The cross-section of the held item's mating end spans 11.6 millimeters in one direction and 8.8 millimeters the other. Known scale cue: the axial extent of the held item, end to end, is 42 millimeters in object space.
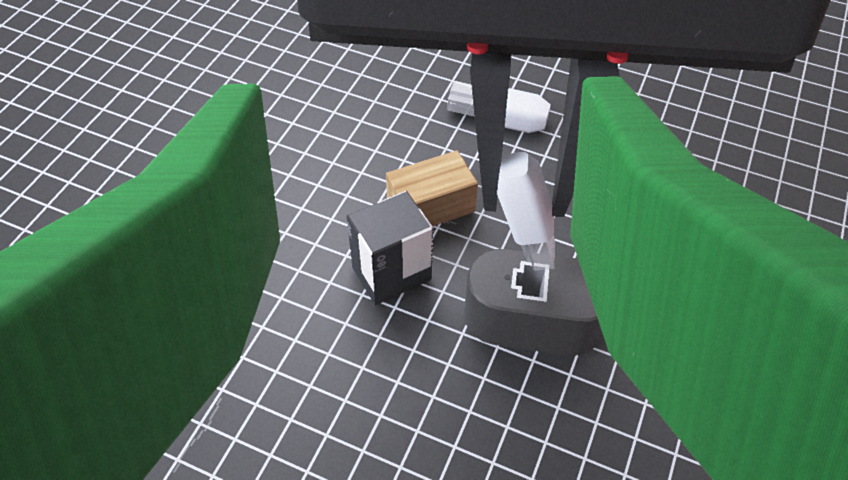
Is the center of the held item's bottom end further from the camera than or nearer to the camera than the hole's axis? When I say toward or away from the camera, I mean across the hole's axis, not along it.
Further
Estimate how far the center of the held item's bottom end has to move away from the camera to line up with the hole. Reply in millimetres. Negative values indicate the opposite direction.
-3
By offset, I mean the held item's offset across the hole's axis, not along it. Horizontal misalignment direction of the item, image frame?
right
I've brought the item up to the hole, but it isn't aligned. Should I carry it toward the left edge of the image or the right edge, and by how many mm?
The left edge, 2 mm
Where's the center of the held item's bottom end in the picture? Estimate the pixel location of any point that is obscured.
(544, 255)
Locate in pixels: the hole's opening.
(533, 281)
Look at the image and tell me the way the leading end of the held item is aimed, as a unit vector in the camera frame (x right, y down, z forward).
[0.32, 0.62, 0.72]
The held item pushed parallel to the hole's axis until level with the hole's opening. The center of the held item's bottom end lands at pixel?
(540, 275)
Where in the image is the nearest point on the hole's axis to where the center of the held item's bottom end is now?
(537, 261)
